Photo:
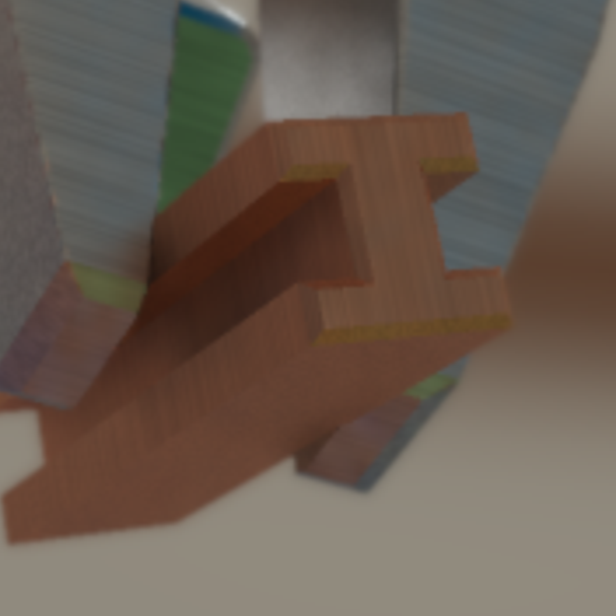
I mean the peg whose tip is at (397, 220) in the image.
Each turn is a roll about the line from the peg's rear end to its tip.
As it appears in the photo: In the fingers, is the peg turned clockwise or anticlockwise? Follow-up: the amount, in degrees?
21.0° anticlockwise
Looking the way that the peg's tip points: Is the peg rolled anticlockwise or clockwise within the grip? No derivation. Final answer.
clockwise
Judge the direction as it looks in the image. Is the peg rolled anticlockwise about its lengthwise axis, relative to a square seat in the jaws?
yes
